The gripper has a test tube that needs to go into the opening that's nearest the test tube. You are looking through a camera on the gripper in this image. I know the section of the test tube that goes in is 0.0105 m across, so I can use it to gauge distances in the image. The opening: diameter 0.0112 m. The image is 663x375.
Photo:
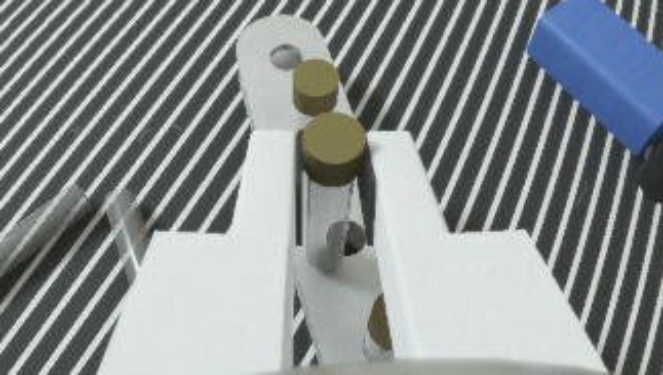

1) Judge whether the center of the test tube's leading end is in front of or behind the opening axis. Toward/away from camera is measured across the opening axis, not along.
In front
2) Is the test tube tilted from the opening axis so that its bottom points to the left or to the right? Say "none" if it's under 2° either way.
none
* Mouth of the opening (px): x=346, y=237
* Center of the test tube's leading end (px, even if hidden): x=324, y=253
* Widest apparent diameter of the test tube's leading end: 35 px
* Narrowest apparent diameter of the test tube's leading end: 31 px
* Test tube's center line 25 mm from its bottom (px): x=327, y=212
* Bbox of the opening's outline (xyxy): [326, 220, 366, 255]
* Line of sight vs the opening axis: 23°
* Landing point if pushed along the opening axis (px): x=323, y=256
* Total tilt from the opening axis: 2°
